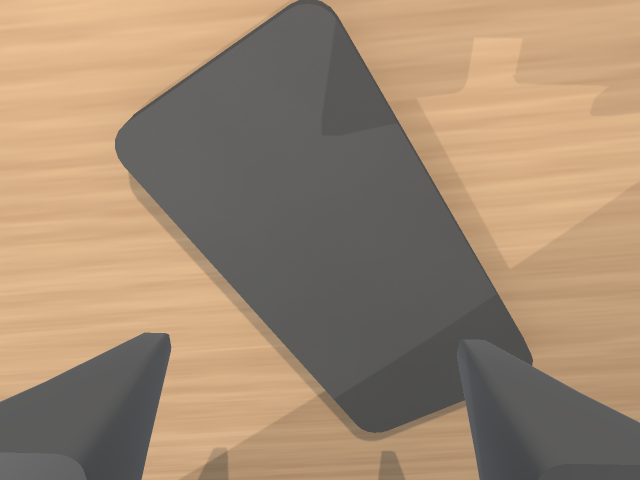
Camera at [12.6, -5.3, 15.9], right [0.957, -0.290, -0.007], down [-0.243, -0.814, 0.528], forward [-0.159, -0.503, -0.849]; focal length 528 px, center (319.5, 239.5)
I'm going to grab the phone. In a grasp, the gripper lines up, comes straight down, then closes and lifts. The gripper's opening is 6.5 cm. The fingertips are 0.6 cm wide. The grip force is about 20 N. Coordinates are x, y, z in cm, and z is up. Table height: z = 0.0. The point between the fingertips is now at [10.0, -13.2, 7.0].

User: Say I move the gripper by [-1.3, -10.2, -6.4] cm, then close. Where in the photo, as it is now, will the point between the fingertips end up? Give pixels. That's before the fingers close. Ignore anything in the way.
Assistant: [357, 416]

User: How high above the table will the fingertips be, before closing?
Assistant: 0.6 cm

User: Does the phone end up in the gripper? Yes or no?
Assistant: No
